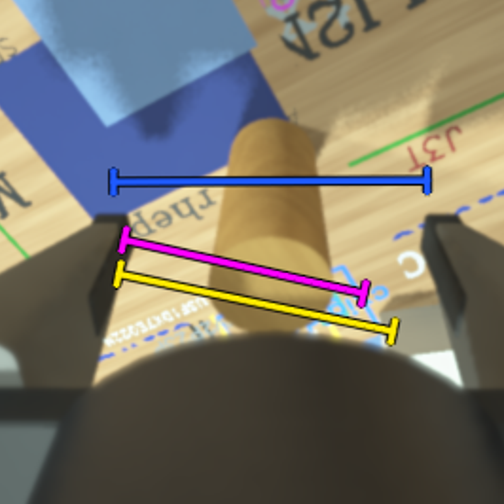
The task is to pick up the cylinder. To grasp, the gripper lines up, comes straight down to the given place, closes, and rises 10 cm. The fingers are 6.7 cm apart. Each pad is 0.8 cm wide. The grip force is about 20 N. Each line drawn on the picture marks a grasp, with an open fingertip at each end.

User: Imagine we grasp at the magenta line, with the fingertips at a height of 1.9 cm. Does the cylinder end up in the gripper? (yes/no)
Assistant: no
